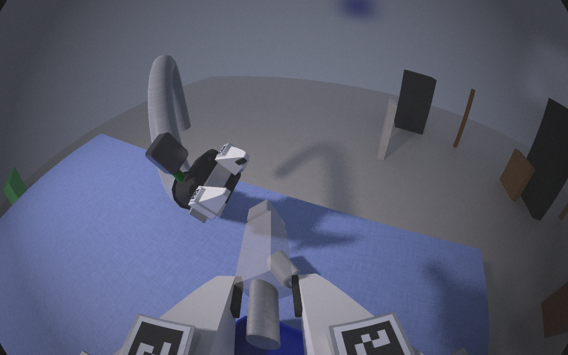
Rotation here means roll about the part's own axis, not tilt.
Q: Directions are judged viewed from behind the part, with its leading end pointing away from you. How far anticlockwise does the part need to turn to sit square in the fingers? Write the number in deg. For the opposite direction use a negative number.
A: -29.3
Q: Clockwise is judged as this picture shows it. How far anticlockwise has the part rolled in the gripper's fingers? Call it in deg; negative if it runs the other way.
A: 29.3
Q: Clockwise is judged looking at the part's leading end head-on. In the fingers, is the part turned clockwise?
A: yes
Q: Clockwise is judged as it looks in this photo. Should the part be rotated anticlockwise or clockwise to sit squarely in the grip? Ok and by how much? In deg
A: clockwise, 29.3°
